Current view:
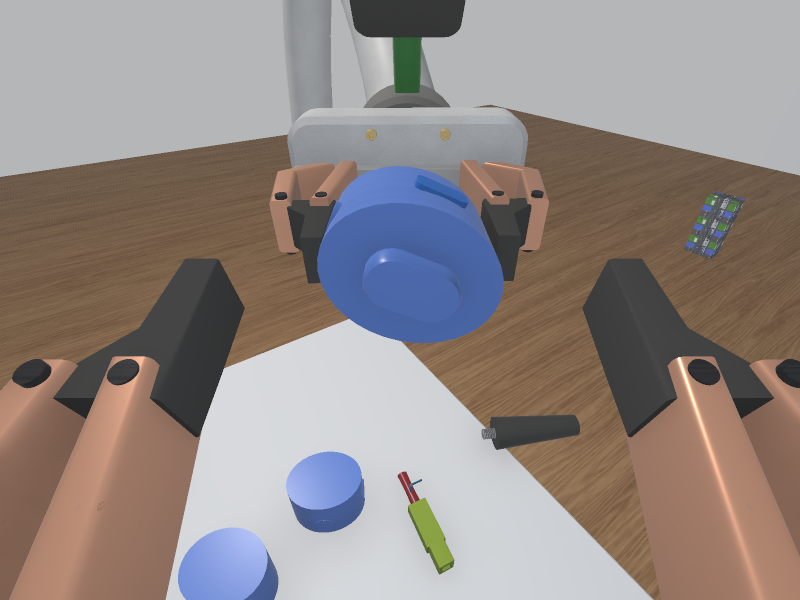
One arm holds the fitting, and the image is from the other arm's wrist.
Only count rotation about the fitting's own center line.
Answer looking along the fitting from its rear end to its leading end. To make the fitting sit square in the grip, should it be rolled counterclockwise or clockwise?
clockwise
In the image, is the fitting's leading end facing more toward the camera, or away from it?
toward
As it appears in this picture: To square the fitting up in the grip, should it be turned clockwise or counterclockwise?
counterclockwise
